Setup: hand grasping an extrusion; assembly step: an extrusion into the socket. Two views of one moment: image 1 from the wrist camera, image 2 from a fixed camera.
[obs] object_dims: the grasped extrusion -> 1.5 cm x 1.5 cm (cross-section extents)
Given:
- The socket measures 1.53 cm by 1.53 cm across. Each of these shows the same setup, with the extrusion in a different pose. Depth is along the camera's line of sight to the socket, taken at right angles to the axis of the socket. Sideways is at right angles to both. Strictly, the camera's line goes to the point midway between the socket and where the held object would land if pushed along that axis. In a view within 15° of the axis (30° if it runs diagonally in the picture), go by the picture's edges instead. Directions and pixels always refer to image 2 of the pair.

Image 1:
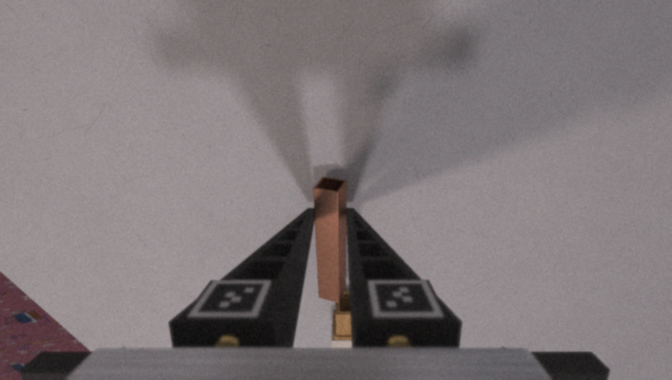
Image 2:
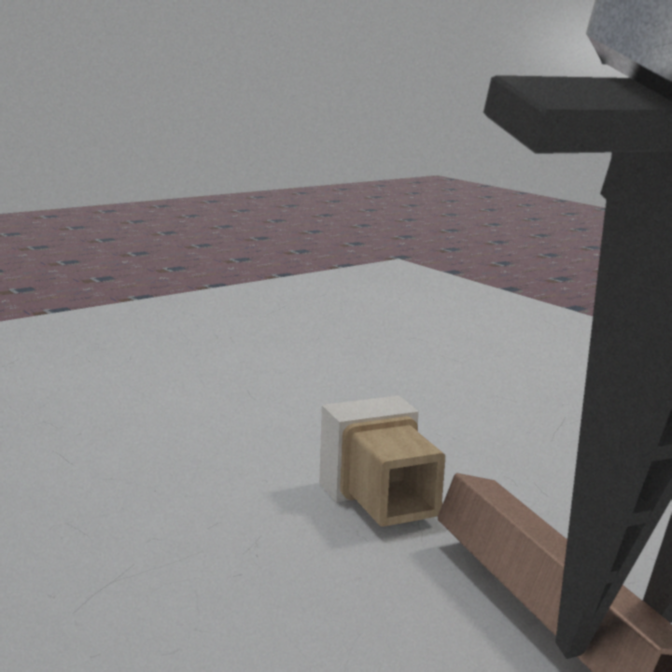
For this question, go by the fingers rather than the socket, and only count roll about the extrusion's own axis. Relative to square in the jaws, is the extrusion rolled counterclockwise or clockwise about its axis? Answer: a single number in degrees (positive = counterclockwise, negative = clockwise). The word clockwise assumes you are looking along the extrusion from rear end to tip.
-19
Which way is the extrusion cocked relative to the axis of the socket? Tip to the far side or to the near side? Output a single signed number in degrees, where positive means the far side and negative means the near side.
0
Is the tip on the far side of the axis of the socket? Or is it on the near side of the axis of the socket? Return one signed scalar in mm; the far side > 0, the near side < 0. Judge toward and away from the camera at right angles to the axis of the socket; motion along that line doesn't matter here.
9
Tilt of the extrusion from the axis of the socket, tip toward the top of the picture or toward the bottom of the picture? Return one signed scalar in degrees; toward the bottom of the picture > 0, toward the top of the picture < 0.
0
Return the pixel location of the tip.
(466, 500)
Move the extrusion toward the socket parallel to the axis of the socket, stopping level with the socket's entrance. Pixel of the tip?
(450, 485)
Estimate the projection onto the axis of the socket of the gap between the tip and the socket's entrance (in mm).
10 mm

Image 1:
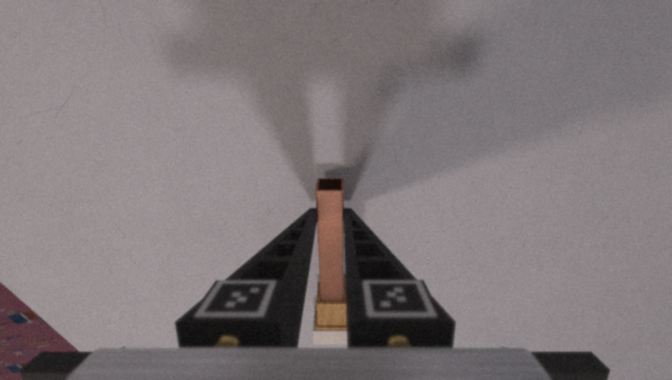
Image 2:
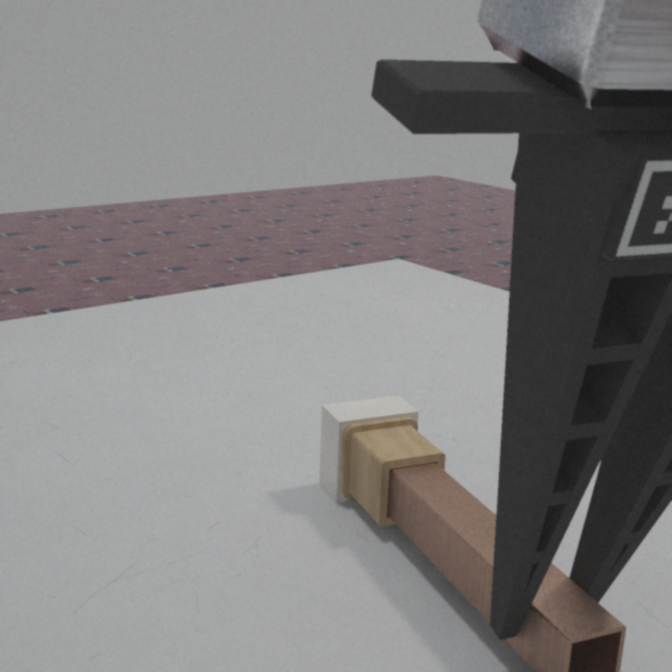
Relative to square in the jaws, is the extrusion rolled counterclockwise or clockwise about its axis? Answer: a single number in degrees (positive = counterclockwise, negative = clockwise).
0
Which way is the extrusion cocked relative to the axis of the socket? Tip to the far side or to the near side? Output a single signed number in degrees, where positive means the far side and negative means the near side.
0
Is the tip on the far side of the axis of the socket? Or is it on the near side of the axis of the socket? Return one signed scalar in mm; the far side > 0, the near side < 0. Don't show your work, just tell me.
0
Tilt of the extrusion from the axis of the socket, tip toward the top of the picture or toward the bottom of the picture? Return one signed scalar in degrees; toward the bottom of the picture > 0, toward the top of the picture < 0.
0
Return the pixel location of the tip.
(412, 489)
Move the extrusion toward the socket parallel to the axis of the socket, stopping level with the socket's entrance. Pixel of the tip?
(412, 489)
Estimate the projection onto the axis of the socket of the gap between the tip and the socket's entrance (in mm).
0 mm

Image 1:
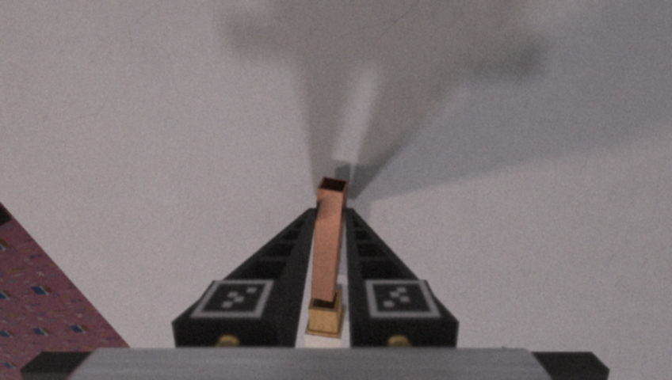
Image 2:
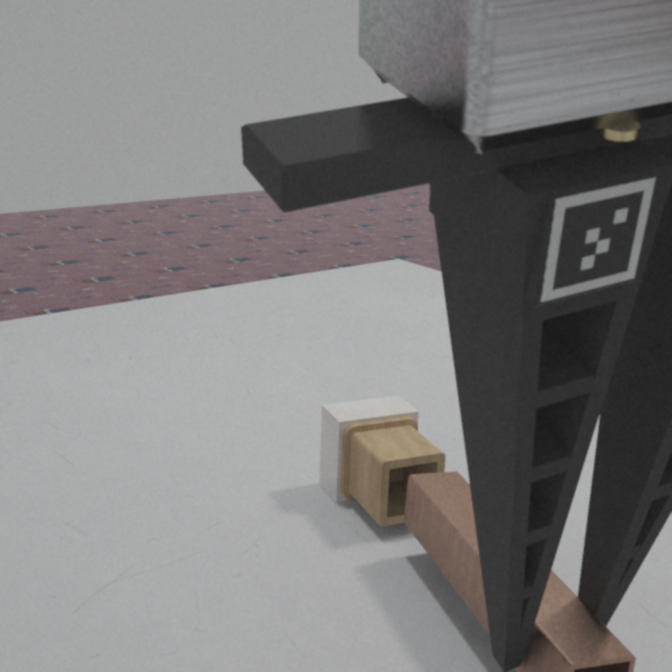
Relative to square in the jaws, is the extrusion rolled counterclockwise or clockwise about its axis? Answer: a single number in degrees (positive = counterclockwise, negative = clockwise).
-11
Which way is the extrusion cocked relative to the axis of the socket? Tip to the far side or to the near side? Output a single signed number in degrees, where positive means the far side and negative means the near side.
3
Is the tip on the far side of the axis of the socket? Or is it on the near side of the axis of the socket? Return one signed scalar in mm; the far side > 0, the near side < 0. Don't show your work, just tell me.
-2
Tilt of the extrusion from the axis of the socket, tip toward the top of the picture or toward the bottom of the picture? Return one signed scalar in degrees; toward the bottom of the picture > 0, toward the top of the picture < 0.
-4
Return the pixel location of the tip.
(431, 497)
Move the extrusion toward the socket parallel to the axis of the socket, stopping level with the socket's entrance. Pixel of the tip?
(412, 480)
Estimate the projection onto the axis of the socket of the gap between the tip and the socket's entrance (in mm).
11 mm

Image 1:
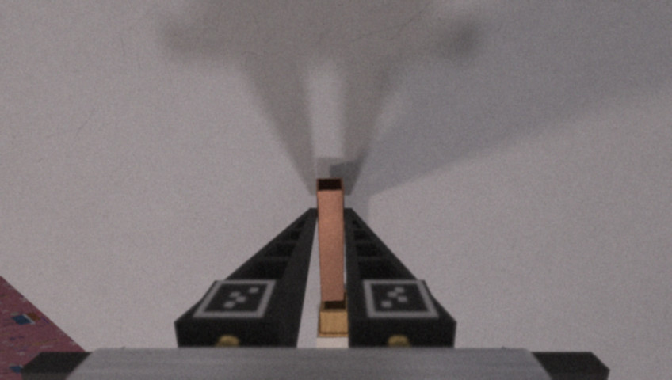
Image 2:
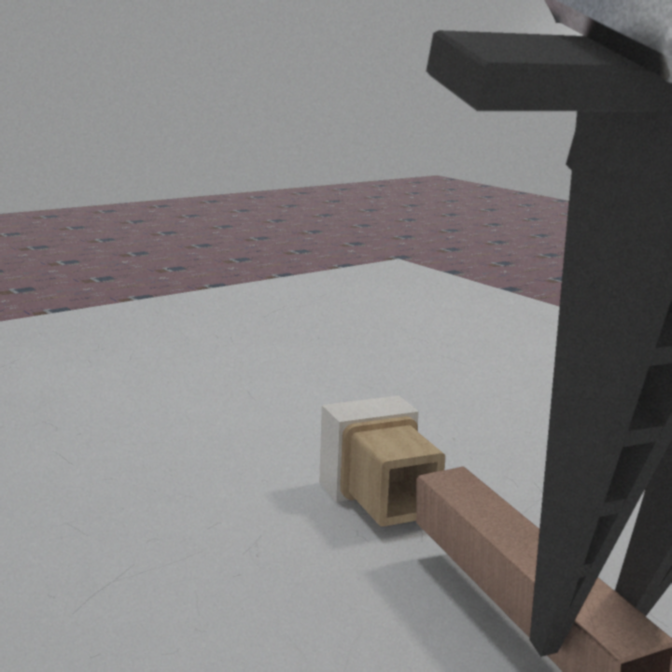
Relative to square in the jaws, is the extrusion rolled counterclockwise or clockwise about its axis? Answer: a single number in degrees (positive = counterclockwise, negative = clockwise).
3
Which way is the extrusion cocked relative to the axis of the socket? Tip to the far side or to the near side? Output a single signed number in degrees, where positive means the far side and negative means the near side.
0
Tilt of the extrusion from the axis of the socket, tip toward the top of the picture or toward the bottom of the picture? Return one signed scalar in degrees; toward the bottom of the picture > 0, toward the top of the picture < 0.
0
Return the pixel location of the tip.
(441, 495)
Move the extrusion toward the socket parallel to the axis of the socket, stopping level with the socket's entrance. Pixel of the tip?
(419, 475)
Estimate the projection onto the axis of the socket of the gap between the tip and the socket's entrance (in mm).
13 mm

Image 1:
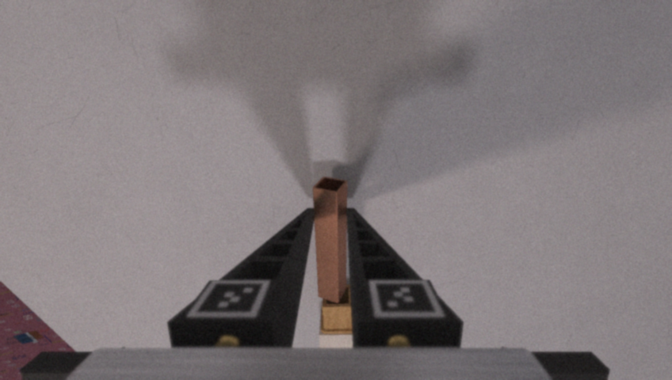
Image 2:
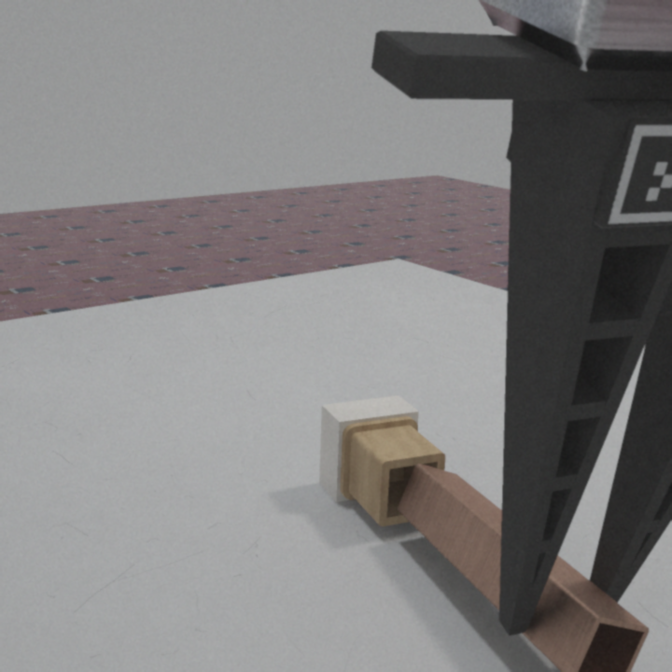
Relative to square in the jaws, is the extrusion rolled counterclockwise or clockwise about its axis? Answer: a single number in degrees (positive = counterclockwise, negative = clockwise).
-22
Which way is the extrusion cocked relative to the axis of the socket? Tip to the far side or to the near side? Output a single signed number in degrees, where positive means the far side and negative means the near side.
3
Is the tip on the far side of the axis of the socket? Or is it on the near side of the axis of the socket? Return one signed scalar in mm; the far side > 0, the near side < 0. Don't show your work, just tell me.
2
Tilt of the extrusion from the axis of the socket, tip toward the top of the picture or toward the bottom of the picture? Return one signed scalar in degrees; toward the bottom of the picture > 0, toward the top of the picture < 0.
1
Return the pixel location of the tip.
(428, 492)
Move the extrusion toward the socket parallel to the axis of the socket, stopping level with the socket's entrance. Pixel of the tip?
(423, 487)
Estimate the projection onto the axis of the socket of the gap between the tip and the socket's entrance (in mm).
3 mm
